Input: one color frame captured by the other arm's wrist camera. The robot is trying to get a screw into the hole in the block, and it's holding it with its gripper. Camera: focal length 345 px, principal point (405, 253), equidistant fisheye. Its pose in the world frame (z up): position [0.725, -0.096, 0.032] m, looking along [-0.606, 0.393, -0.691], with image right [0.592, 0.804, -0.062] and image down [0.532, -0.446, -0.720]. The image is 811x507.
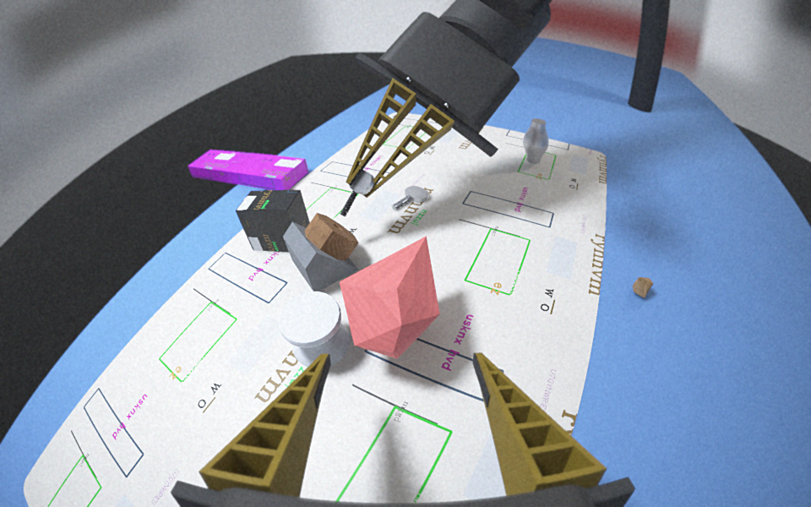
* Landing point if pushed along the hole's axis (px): (336, 223)
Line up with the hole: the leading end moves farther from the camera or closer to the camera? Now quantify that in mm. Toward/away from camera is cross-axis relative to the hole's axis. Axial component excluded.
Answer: Can't tell exactly from this view: somewhere between 11 mm closer and 7 mm farther. I'd look again from closer, or from another side.
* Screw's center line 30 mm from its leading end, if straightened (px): (365, 183)
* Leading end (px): (342, 215)
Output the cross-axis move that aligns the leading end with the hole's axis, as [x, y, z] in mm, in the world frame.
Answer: [7.9, -2.3, 2.8]
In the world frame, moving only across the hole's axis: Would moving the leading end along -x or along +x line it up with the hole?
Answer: +x
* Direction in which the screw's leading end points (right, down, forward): [-0.50, 0.86, 0.13]
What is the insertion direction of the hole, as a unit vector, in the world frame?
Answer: [0.00, -0.78, -0.62]
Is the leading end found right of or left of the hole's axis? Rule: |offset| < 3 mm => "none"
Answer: none
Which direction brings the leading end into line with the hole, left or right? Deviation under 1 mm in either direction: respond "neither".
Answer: Right
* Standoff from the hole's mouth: 8 mm
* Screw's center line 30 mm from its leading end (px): (361, 181)
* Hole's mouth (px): (338, 227)
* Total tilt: 6.3 degrees
